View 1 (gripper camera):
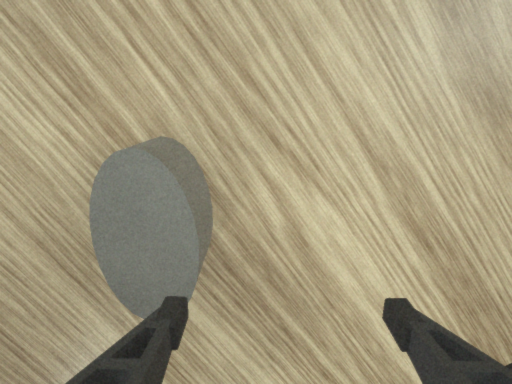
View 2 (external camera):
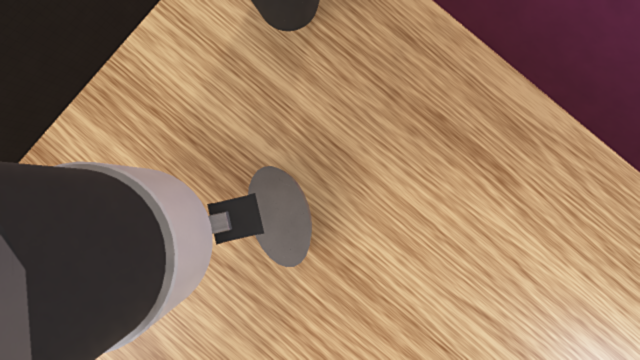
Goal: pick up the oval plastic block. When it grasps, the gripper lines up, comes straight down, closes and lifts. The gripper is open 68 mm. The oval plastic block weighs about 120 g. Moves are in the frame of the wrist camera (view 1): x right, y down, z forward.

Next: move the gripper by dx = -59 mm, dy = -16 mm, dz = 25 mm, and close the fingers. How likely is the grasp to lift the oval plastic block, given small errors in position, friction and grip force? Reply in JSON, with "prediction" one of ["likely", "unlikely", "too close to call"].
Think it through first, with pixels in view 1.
Open fingertips: [64, 247] and [221, 248]
Their height above the table: 48 mm
Way in: clear.
Between the pads: nothing. They close 4 mm short of it.
Answer: {"prediction": "unlikely"}
